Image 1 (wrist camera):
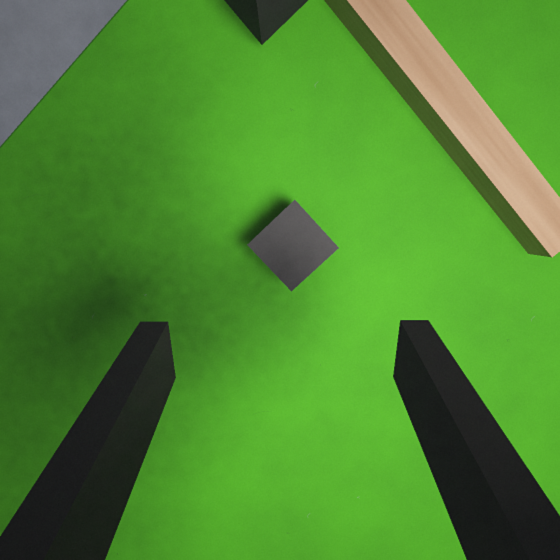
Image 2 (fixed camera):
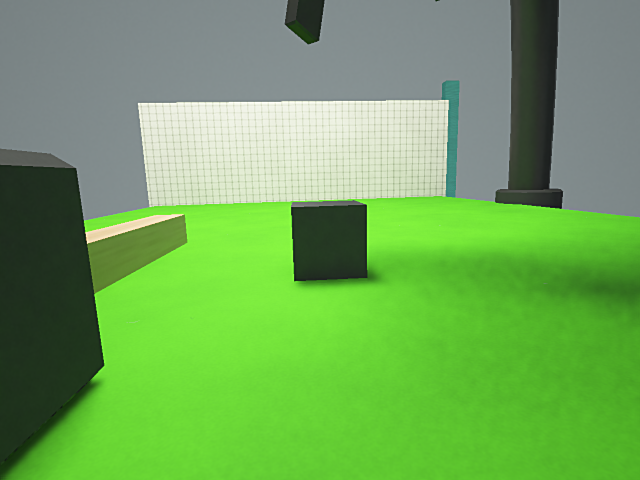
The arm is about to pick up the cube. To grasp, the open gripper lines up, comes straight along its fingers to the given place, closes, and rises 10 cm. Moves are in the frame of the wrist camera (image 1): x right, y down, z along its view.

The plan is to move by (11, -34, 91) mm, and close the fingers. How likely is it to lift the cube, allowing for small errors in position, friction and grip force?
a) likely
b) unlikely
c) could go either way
c
